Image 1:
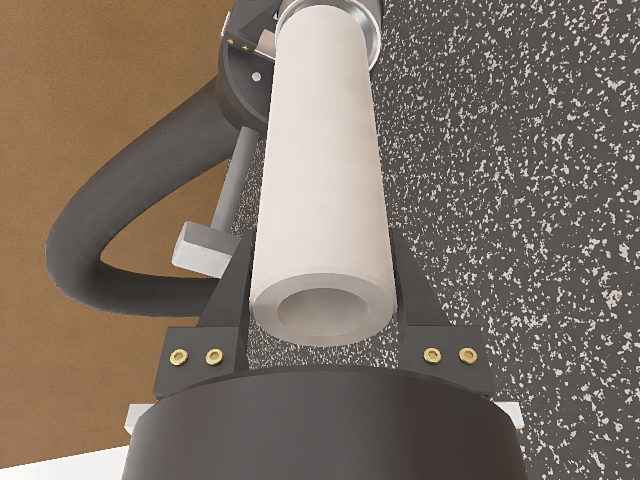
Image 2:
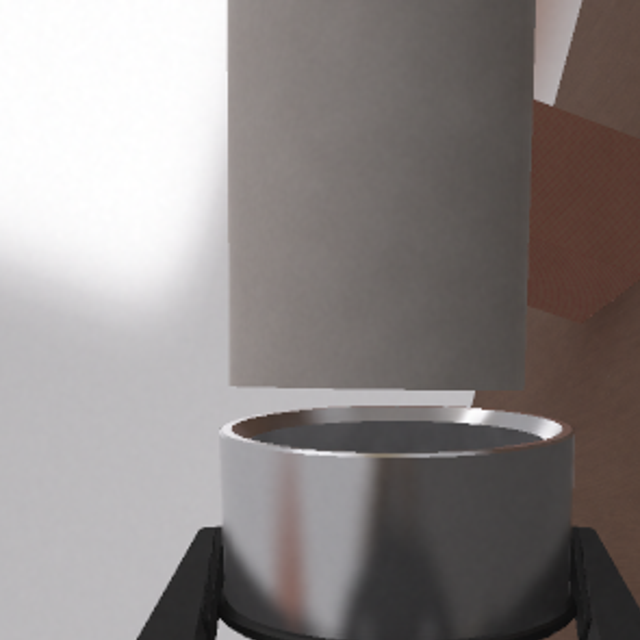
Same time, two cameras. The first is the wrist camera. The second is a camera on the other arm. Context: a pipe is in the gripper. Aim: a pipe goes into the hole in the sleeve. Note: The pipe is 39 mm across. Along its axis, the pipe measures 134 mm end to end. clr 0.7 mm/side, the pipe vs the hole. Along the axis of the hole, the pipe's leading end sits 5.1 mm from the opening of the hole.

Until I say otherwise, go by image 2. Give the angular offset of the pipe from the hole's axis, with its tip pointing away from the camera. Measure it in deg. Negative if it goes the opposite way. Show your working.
If it were straight, the pipe would be seen about 84° from end-on
It's seen about 90° from end-on
Its back end leans 90 - 84 = 6° away from the camera, so its tip points towards the camera
Answer: -6

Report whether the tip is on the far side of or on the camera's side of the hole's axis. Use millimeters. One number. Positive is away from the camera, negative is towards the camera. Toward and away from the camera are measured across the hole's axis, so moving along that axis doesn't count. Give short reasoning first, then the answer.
Image 2: tip at [377, 388], hole at [397, 425]
Image 1: tip at [321, 49], hole at [327, 44]
Let g be the gap along the axis, d the offset away from image 2's camera, and s the offset to the right in image 2
s ≈ -2.6 mm
In image 2 it looks 5.0 mm out along the axis: 0.99 g + 0.14 d = 5.0
In image 1 it looks 2.4 mm out along the axis: 0.54 g - 0.78 d + 0.33 s = 2.4
Solving: g = 5.1 mm, d = -0.6 mm
Answer: -0.6

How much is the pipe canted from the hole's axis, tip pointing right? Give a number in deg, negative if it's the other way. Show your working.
Tip at [377, 388]
30 mm back along its center line: [380, 154]
If it were straight, that would be at [376, 151]
The difference has a component of 3.6 px right
At about 7.8 px/mm, that's 3.6 / 7.8 = 0.5 mm
Its back end leans asin(0.5 / 30) = 1° that way, so its tip points left
Answer: -1
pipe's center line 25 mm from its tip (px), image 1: [321, 81]
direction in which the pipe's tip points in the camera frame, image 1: [0.00, -0.77, 0.64]
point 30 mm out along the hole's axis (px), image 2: [397, 193]
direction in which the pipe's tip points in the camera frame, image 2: [-0.01, 0.99, 0.13]
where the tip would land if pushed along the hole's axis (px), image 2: [377, 426]
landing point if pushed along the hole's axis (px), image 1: [321, 43]
